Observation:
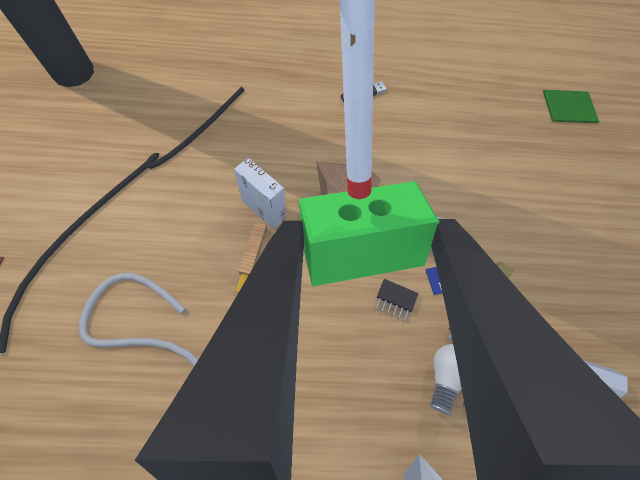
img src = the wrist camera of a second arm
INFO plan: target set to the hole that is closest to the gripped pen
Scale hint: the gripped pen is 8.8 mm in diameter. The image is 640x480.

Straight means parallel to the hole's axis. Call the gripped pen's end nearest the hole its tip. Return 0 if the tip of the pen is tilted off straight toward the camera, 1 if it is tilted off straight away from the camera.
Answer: 0

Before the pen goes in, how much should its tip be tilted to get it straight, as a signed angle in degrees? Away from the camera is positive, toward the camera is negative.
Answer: +2°

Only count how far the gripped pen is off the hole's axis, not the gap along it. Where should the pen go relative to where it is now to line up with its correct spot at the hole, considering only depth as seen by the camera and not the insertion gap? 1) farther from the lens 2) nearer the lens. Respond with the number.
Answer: 1

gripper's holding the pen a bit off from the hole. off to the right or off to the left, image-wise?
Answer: to the right

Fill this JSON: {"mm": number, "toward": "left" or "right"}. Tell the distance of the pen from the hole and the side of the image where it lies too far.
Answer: {"mm": 3.0, "toward": "right"}

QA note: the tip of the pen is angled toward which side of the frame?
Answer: Right

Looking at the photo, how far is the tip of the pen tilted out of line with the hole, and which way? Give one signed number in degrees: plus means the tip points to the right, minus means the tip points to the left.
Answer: 4°

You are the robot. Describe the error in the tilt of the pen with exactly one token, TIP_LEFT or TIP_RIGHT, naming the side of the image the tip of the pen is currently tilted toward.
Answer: TIP_RIGHT
